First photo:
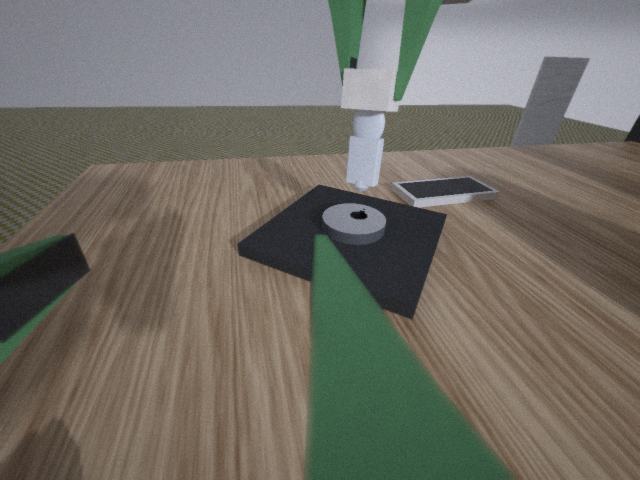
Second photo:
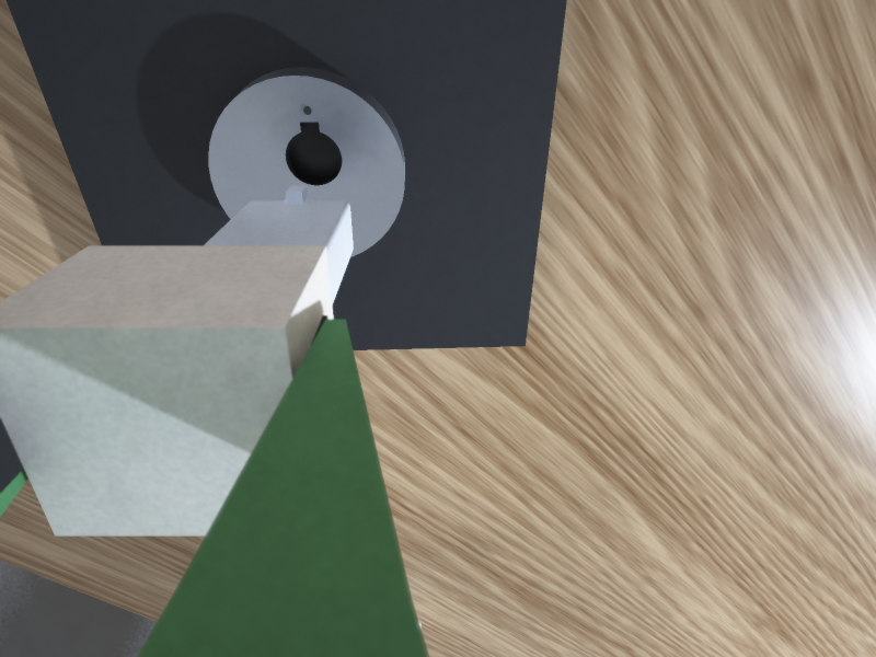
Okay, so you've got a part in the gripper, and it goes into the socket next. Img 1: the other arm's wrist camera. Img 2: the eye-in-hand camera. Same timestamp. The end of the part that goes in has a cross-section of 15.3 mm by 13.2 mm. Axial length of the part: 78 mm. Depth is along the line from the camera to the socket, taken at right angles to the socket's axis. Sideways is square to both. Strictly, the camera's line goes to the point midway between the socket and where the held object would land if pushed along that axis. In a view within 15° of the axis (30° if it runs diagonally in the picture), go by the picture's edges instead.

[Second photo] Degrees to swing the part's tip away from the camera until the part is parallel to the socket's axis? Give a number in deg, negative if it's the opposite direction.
-6
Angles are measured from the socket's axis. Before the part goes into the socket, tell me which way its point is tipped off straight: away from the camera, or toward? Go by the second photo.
Away
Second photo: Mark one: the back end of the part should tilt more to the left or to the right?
right
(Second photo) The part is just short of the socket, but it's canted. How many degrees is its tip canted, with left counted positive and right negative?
-6°
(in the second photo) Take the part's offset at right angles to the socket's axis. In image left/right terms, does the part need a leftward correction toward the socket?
Yes
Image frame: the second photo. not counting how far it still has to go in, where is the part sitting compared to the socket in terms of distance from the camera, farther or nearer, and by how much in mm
farther, 5 mm
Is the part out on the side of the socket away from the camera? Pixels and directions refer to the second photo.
Yes
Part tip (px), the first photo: (360, 190)
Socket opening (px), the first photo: (358, 215)
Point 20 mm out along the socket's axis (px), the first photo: (361, 192)
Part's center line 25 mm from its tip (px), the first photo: (364, 156)
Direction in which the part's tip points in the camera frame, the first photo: [-0.06, 0.90, 0.42]
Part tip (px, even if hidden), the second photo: (306, 219)
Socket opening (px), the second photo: (313, 158)
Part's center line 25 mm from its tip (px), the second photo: (279, 259)
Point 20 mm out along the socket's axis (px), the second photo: (302, 189)
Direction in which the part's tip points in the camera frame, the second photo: [0.00, -0.48, 0.88]
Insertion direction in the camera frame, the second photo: [-0.04, -0.59, 0.81]
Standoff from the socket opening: 25 mm
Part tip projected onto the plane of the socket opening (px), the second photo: (320, 179)
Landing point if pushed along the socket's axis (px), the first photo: (357, 218)
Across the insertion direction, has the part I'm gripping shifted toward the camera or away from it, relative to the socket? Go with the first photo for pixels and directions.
It has shifted toward the camera.
